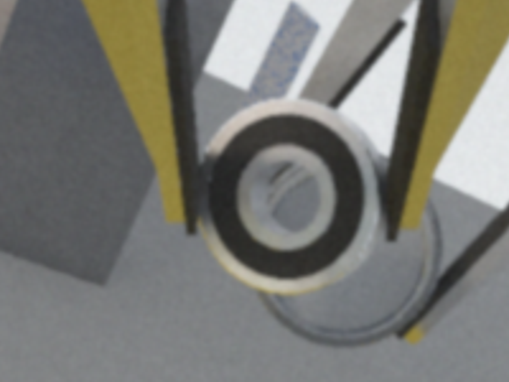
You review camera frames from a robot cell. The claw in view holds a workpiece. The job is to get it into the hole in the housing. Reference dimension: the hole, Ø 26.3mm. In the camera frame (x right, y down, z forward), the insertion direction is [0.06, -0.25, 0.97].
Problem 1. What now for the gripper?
Tilt the workpiece's tail end 10.5° to the right, pivoting on its leading end. Shift the workpiece 6 mm to the right and 9 mm toward the bottom of the picture. Then guide it straight in.

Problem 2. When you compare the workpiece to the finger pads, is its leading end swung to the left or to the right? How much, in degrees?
right, 14.7°
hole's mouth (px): (343, 254)
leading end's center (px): (299, 198)
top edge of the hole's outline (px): (344, 169)
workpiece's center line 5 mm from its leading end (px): (291, 198)
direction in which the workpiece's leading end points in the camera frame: [0.24, -0.24, 0.94]

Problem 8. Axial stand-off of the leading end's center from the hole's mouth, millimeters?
Hard to tell from nearly end-on: roughly 11 to 30 mm. A side view would help.
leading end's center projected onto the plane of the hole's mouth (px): (305, 197)
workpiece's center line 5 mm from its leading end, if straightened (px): (297, 198)
